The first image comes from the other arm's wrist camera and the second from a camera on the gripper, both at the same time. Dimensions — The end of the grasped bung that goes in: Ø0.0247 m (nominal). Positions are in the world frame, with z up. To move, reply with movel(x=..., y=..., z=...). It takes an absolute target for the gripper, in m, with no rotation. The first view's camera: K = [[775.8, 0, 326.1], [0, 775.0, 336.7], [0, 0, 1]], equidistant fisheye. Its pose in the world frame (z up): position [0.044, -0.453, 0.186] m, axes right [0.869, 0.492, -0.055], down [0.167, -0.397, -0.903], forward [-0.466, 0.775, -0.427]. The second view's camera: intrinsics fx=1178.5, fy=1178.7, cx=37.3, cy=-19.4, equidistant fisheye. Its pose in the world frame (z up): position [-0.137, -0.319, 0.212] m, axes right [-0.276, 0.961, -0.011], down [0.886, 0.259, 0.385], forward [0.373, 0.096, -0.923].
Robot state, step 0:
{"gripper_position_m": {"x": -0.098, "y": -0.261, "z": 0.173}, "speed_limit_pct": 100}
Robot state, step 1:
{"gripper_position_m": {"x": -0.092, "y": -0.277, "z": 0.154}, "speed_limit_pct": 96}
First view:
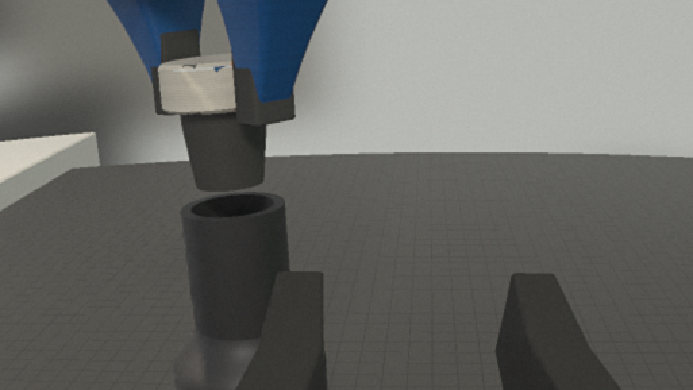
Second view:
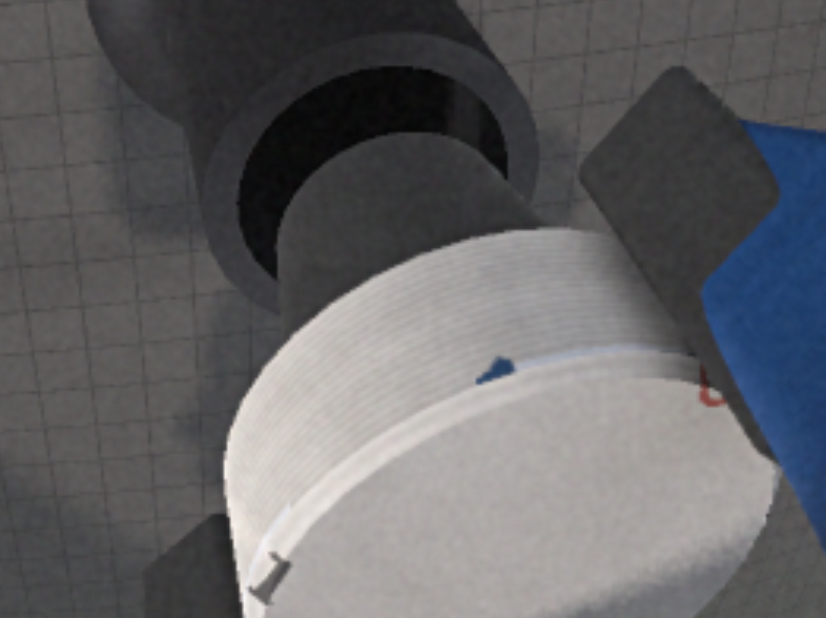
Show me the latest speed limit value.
96%
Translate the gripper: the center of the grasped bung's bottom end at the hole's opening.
movel(x=-0.092, y=-0.277, z=0.147)
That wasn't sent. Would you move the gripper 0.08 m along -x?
movel(x=-0.172, y=-0.277, z=0.154)
